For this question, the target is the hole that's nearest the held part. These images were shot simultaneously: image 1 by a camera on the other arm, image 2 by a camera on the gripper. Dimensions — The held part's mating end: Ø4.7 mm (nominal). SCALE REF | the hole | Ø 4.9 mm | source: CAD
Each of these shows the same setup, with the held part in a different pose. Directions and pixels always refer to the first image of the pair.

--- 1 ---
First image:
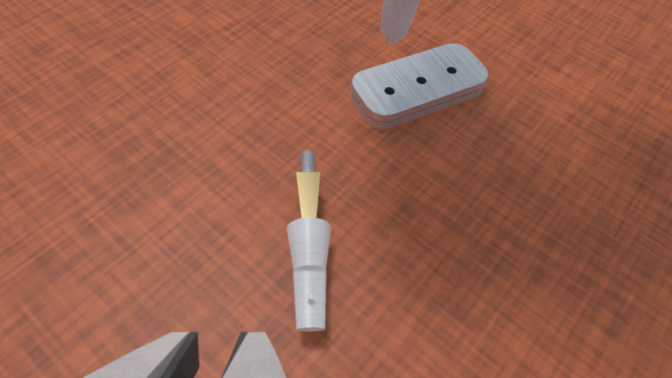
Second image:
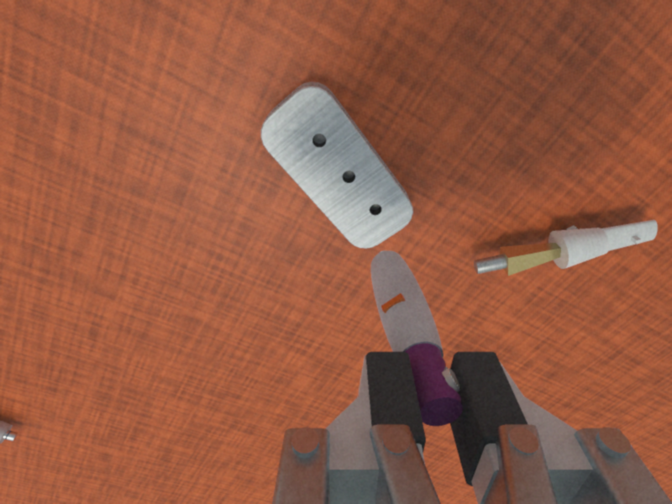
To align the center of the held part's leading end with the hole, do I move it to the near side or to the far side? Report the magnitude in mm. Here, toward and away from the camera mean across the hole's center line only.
0 mm

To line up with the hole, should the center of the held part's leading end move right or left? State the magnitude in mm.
4 mm right

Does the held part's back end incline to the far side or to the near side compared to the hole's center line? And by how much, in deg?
3.2° to the near side

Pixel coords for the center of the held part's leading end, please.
(391, 40)

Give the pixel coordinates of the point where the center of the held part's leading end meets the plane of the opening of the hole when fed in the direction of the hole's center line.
(381, 89)

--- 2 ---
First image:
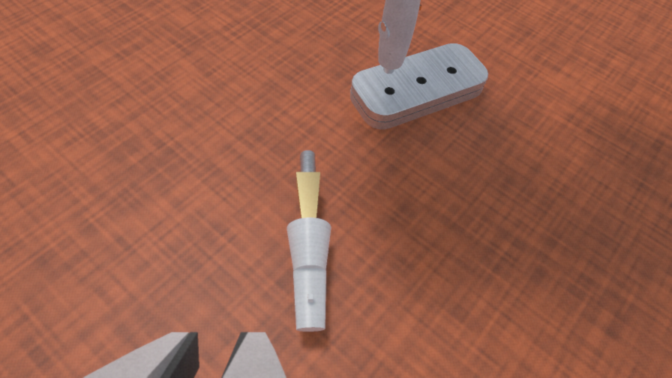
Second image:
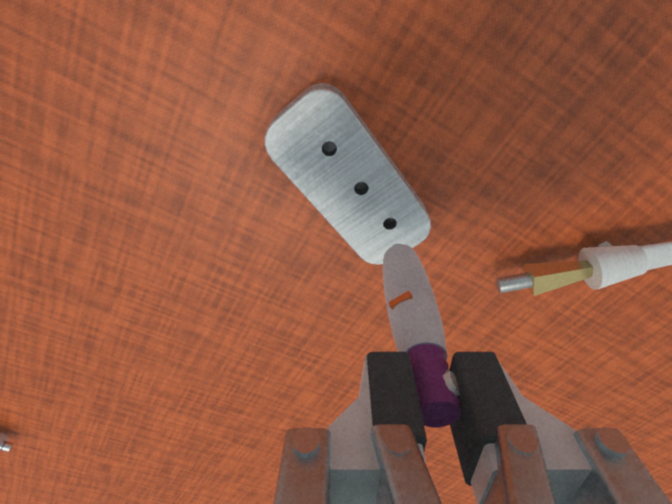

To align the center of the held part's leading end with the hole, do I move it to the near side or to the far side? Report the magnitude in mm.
1 mm to the far side

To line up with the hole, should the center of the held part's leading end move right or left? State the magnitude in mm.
2 mm right

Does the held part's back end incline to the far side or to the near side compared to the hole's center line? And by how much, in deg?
0.0°

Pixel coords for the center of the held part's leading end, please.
(388, 70)

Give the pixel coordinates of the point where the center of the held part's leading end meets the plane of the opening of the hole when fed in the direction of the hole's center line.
(384, 91)

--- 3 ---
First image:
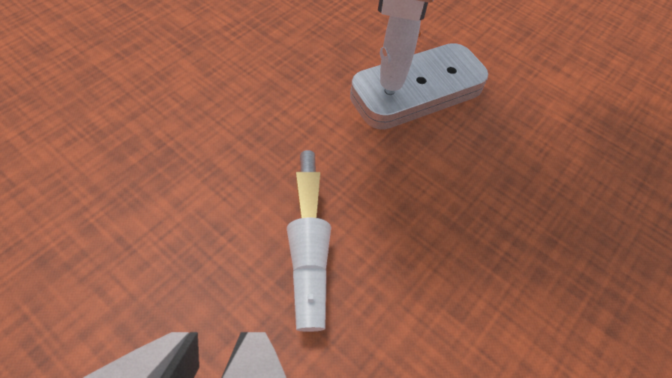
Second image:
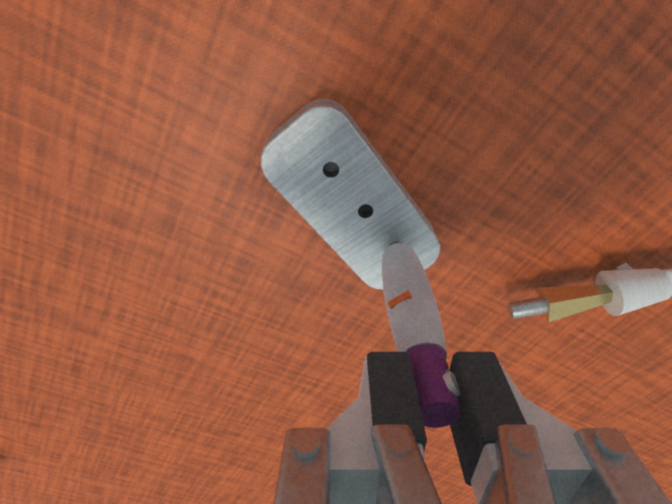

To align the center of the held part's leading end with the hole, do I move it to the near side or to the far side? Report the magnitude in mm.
0 mm

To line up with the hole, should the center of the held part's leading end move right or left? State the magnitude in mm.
0 mm

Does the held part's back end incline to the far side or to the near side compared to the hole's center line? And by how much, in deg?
0.3° to the near side

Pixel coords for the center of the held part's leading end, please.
(390, 90)

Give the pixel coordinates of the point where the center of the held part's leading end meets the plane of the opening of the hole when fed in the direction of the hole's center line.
(389, 91)
